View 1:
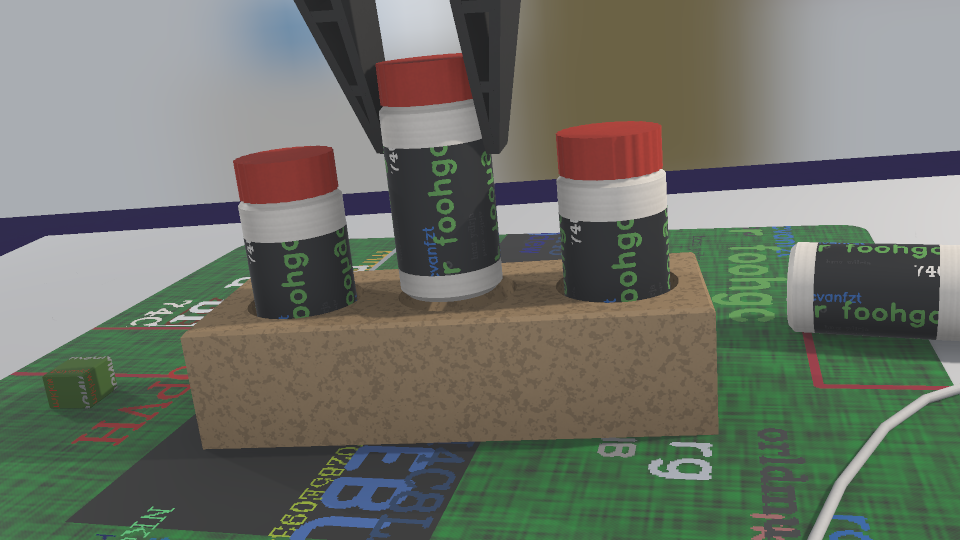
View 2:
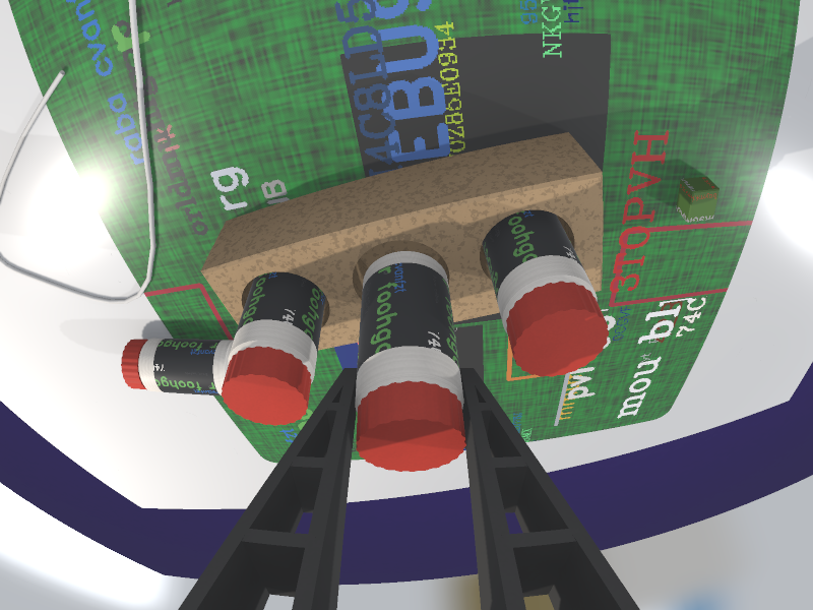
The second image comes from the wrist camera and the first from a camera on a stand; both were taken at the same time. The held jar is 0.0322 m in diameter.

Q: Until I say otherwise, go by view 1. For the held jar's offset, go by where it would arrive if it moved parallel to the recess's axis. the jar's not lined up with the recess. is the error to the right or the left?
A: to the left
